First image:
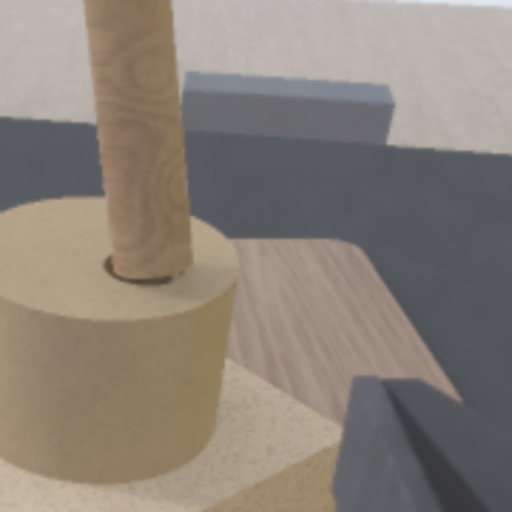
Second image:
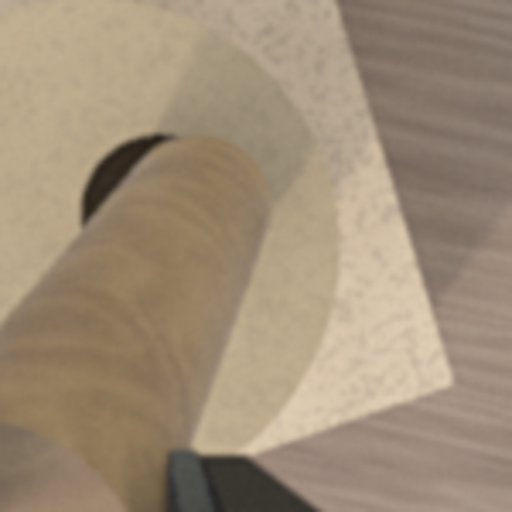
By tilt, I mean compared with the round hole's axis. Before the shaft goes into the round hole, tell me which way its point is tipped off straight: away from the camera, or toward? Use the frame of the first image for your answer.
Toward
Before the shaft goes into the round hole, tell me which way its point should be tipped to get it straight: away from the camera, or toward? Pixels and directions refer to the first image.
Away
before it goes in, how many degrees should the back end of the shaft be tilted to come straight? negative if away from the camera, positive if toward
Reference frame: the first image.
+9°
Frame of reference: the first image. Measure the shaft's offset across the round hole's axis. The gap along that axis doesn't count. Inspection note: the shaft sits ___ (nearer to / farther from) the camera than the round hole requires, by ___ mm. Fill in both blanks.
Nearer to, 4.9 mm
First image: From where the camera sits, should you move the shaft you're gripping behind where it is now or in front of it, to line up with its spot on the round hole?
Behind
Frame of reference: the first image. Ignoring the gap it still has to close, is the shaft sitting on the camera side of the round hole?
Yes
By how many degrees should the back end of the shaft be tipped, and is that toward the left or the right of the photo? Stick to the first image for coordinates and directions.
11°, toward the right.
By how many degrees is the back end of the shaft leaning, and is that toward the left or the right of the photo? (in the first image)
11°, toward the left.
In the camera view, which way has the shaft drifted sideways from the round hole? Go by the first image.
To the right
